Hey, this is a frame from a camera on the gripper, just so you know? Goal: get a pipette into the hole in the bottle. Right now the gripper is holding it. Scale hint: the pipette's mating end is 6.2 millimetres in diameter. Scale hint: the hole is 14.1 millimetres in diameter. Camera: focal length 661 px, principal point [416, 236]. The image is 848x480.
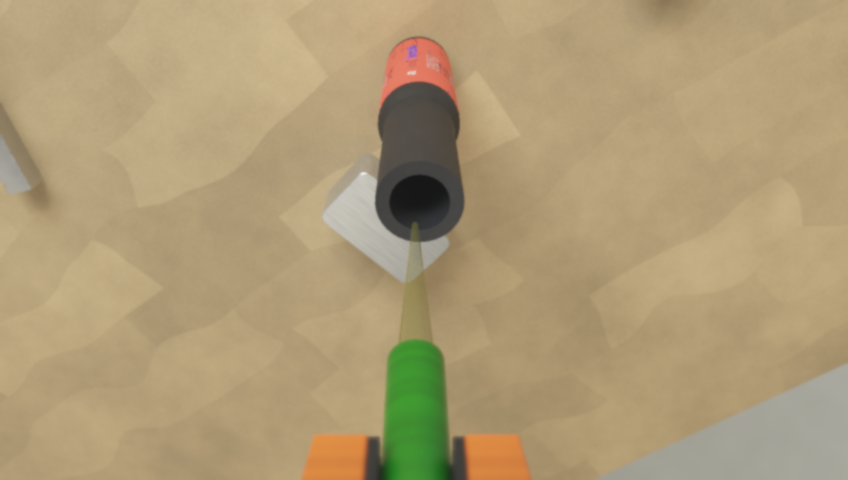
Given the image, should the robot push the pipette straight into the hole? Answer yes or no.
Yes. It's lined up and straight, so slide it straight in.
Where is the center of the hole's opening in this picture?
[419, 202]
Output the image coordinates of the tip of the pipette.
[415, 224]
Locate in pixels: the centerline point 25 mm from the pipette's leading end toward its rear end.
[415, 285]
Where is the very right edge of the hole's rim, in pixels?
[450, 202]
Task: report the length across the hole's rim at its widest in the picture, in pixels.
61 px
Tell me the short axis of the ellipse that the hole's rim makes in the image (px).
55 px
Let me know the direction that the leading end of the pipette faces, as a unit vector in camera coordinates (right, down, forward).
[0.00, -0.48, 0.88]
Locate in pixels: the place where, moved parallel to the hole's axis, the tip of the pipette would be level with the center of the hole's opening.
[415, 211]
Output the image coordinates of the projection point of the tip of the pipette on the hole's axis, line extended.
[419, 215]
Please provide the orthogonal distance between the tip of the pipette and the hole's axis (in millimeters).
2.5 mm
